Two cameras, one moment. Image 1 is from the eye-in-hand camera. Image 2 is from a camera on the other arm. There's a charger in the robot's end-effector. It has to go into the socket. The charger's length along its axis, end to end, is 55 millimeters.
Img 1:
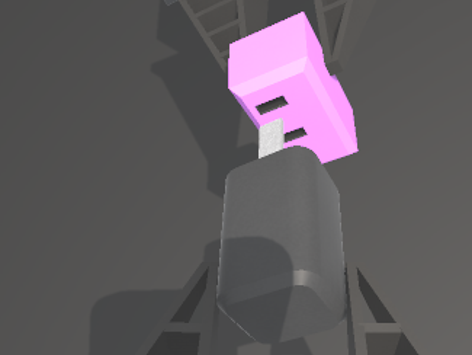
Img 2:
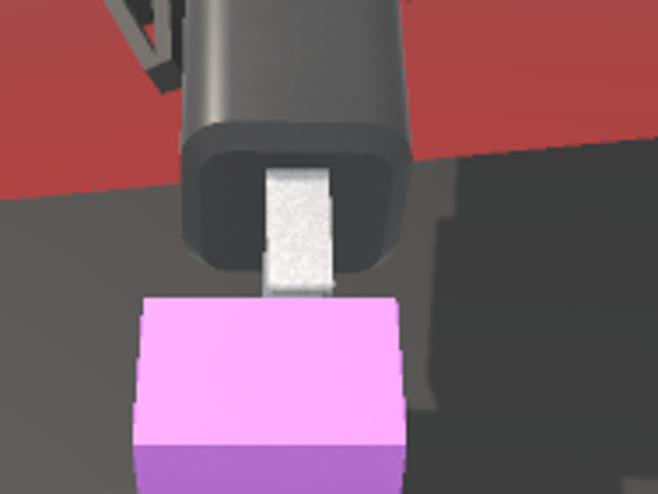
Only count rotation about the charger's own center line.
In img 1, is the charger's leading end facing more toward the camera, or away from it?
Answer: away
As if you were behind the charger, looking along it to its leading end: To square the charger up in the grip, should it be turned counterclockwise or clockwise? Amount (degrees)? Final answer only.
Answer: clockwise, 27°
